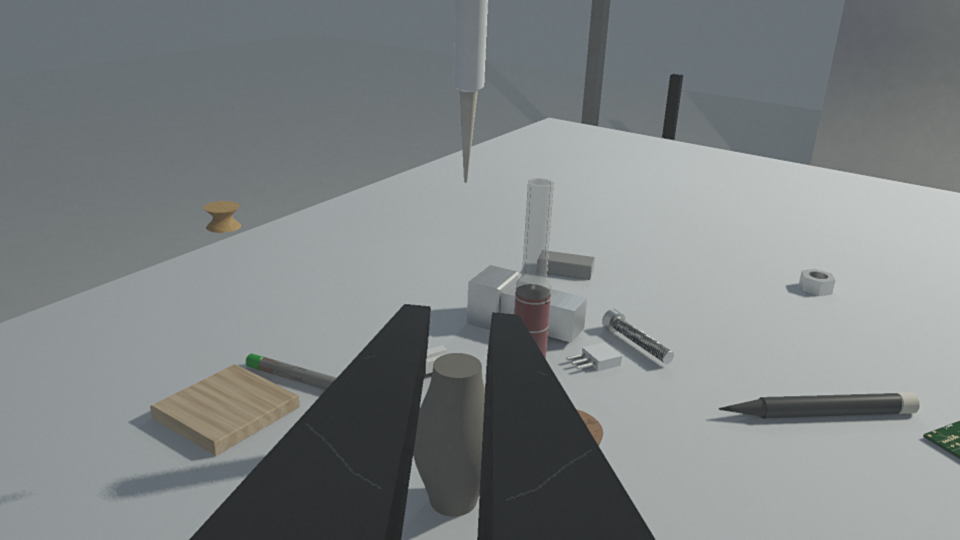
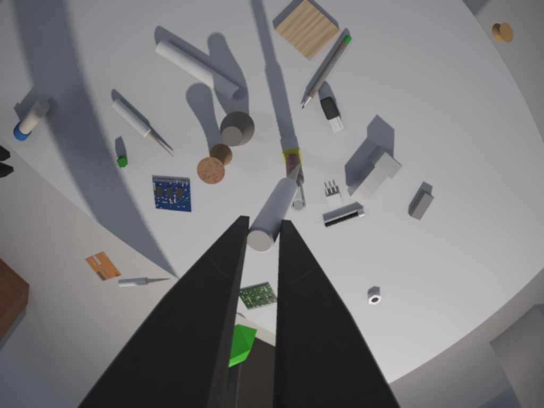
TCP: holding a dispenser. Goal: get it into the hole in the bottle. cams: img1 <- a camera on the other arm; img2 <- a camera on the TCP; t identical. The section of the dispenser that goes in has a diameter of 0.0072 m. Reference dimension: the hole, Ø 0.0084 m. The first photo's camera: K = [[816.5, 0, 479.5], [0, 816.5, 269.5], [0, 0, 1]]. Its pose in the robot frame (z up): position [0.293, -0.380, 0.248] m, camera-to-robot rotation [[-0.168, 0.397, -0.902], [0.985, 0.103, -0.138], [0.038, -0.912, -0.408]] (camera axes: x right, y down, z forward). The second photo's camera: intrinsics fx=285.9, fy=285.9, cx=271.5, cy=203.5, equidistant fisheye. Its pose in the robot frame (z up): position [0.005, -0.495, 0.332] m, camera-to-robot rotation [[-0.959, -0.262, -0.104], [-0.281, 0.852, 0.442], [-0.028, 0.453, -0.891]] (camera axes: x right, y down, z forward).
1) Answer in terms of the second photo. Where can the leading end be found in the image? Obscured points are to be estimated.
[299, 164]

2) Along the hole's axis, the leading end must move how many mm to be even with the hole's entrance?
0.3 mm

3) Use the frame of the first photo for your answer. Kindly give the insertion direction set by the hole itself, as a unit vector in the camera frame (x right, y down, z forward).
[-0.04, 0.91, 0.41]

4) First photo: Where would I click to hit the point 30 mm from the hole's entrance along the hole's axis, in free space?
[546, 111]

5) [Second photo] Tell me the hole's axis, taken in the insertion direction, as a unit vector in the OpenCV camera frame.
[0.03, -0.45, 0.89]

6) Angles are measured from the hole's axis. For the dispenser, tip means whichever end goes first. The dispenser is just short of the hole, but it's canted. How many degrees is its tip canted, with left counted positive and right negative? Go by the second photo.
-12°

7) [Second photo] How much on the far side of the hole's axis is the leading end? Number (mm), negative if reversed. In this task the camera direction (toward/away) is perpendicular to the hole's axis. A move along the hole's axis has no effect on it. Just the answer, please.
-31.5

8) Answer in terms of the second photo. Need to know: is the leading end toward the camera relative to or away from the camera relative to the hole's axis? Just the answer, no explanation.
toward

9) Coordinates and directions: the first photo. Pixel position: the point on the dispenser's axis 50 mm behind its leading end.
[469, 67]

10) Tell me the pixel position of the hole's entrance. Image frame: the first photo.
[540, 182]

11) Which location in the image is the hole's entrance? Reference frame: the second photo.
[298, 205]

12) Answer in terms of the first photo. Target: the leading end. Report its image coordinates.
[465, 181]

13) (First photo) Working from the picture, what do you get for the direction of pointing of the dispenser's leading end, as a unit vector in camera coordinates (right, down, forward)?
[-0.04, 0.80, 0.59]

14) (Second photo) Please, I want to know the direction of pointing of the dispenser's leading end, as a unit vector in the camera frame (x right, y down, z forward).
[0.24, -0.42, 0.88]

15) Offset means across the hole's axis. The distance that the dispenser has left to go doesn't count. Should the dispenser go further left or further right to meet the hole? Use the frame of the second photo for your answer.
left

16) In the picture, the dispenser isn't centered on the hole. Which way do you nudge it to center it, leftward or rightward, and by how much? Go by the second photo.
Leftward, 4.8 mm

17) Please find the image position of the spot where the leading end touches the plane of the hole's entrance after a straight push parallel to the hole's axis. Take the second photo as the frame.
[299, 164]

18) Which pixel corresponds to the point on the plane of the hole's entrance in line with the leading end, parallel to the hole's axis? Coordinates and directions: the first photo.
[465, 182]

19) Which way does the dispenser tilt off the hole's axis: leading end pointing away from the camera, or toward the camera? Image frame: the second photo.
away

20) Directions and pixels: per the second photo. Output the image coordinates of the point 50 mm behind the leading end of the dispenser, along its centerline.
[285, 192]

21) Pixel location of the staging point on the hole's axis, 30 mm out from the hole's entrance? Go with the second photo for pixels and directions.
[300, 226]

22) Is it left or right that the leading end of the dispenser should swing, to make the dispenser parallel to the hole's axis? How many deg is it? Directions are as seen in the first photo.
right, 1°

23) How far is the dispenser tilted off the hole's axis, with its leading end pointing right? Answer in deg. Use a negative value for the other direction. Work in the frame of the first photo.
-1
